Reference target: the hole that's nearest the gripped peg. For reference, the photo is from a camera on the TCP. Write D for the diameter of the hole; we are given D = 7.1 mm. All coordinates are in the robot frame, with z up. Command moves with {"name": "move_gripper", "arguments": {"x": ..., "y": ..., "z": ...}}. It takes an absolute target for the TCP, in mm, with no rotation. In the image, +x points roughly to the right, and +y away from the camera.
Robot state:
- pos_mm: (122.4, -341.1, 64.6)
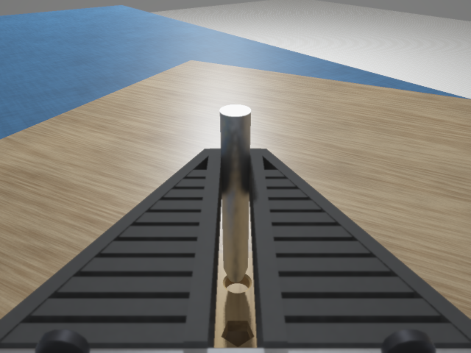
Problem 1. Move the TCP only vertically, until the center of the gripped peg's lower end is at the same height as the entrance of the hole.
{"name": "move_gripper", "arguments": {"x": 122.4, "y": -341.1, "z": 63.2}}
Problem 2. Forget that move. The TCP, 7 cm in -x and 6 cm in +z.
{"name": "move_gripper", "arguments": {"x": 52.4, "y": -341.1, "z": 124.6}}
